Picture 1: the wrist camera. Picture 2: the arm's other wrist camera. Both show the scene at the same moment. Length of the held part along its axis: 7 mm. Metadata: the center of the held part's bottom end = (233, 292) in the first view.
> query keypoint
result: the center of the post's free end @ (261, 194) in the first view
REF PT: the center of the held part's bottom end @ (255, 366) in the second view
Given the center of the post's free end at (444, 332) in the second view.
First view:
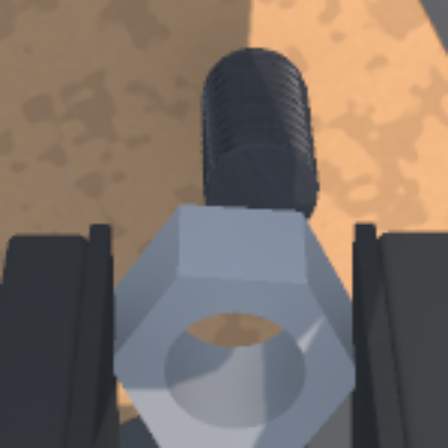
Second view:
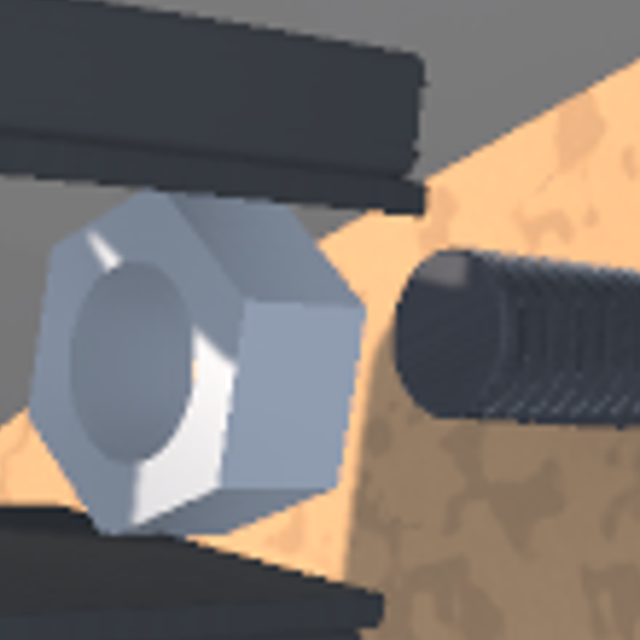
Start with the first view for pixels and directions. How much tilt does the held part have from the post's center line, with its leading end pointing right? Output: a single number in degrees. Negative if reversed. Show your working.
Leading end at (233, 292)
10 mm back along its center line: (235, 412)
If it were straight, that would be at (238, 403)
The difference has a component of 3.8 px left
At about 17.69 px/mm, that's 3.8 / 17.69 = 0.2 mm
Its back end leans asin(0.2 / 10) = 1° that way, so its leading end points right
Final answer: 1
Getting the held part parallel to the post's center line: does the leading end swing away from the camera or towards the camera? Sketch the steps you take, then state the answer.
If it were straight, the held part would be seen about 36° from end-on
It's seen about 39° from end-on
Its back end leans 39 - 36 = 3° away from the camera, so its leading end points towards the camera
Final answer: away
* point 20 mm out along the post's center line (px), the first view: (277, 397)
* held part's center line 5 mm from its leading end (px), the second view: (164, 363)
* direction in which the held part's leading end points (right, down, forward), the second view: [0.74, 0.00, 0.68]
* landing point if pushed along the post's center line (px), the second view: (437, 379)
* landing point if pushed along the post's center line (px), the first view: (229, 194)
